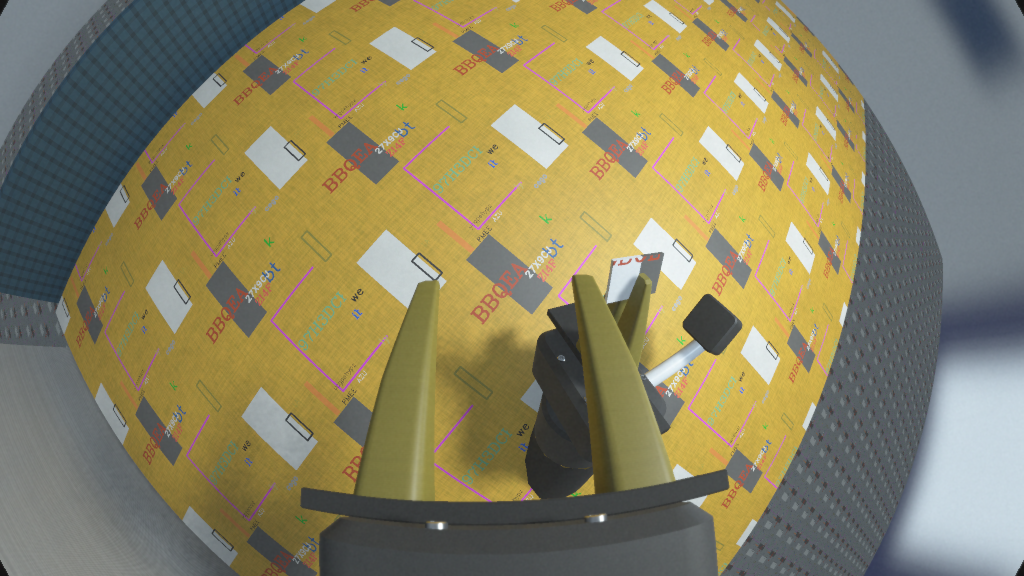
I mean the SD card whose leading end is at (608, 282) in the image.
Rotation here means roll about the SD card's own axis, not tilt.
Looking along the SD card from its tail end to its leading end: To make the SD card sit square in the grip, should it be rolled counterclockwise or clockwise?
Counterclockwise
